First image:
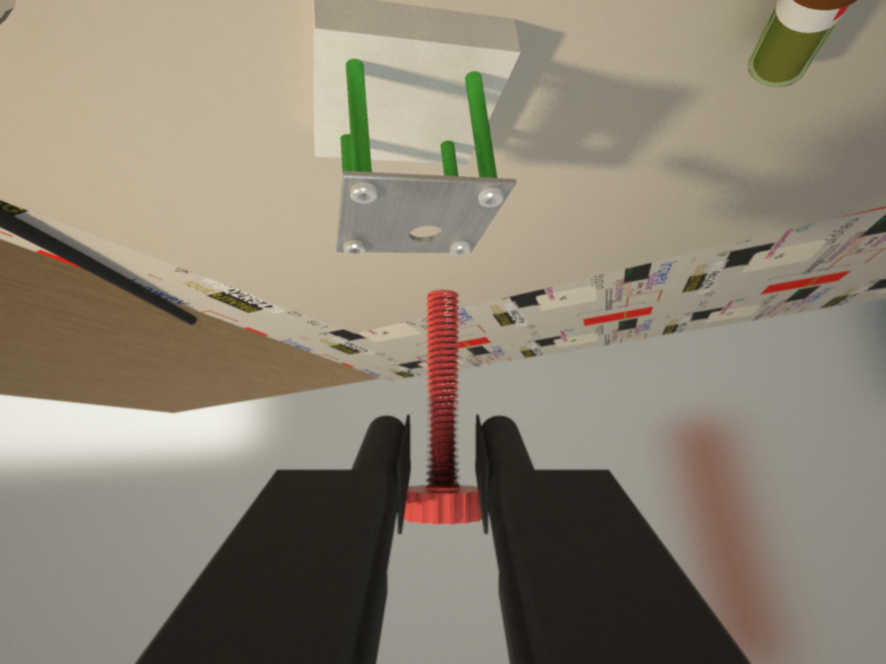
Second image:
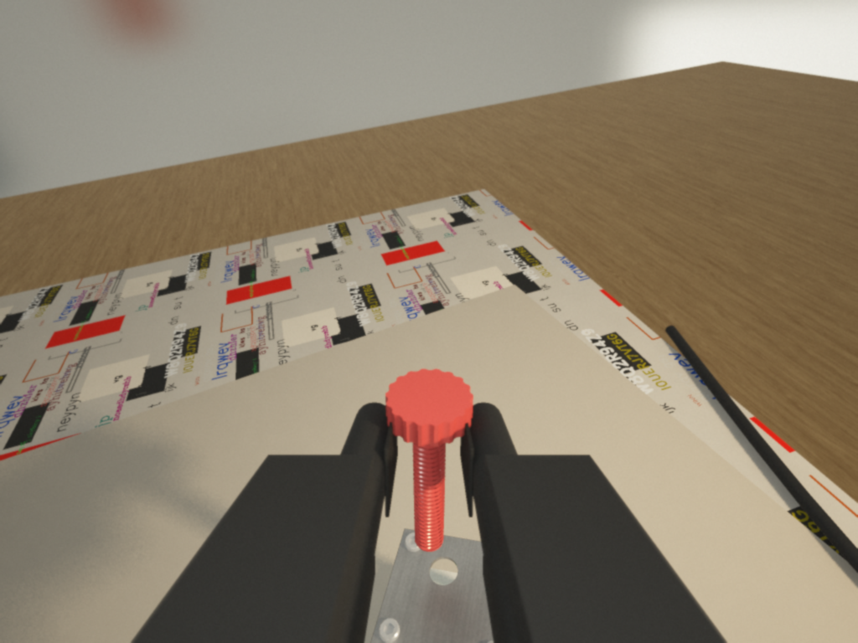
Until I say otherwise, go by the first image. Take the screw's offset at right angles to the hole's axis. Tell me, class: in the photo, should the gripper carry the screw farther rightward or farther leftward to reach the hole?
It should carry it farther leftward.
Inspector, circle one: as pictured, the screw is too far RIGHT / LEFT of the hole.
Right
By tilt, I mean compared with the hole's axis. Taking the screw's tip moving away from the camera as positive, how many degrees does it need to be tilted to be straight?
4°
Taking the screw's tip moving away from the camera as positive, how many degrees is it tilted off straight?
-4°
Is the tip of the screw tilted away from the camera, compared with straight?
No
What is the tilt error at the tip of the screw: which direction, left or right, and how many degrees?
Right, 6°
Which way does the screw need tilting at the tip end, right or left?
Left
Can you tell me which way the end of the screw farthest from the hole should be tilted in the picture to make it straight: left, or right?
Right
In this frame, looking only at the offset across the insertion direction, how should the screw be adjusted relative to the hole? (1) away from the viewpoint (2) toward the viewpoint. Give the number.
2
